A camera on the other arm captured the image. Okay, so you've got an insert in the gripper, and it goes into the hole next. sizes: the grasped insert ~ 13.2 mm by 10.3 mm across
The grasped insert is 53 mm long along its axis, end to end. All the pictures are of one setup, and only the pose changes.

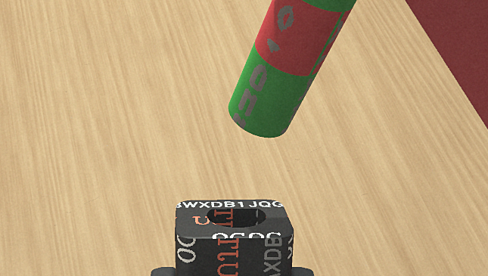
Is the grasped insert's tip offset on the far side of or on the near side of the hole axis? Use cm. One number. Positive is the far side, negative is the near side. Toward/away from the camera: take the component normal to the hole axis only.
-0.65
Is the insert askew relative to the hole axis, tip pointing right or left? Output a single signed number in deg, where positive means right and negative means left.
-18
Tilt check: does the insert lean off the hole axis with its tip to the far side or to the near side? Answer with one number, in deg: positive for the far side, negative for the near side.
27

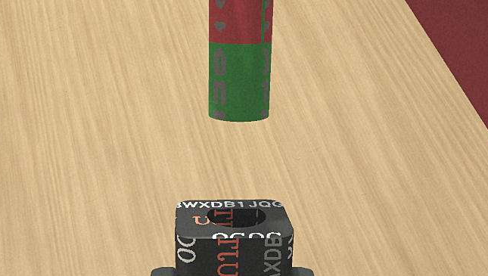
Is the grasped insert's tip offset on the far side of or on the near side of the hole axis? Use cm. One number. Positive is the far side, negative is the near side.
0.00
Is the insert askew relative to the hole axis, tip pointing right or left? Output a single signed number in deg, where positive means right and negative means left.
0
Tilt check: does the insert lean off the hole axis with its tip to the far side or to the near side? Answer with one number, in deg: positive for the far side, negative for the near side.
0

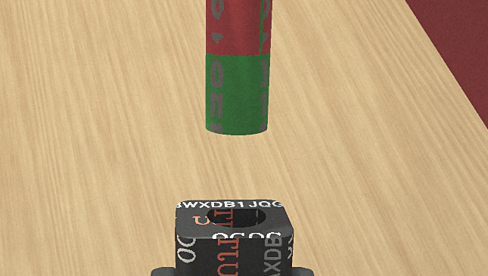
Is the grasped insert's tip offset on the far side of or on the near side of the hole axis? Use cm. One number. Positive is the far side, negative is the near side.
-0.40
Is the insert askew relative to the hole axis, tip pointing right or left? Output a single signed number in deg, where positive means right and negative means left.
0
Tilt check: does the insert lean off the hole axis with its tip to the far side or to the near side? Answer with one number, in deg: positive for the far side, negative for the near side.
0
